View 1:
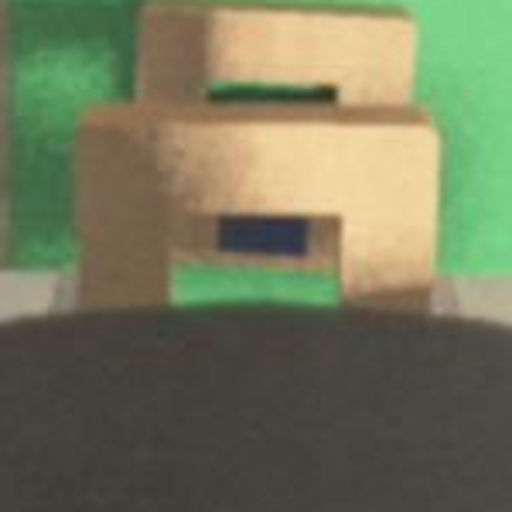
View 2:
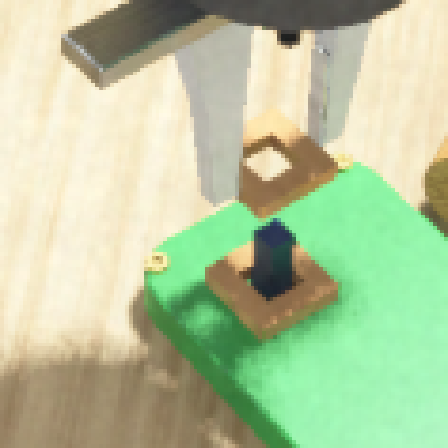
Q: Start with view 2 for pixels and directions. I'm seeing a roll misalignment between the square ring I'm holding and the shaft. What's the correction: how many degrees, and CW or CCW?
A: 2° CW

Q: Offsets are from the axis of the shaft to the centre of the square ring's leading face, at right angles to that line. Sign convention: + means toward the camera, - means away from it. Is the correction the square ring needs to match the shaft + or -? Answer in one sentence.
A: The correction is +.

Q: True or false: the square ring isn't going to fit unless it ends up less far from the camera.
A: True

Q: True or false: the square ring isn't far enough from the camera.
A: False

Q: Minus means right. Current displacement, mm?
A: 2 mm

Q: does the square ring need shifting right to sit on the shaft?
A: yes
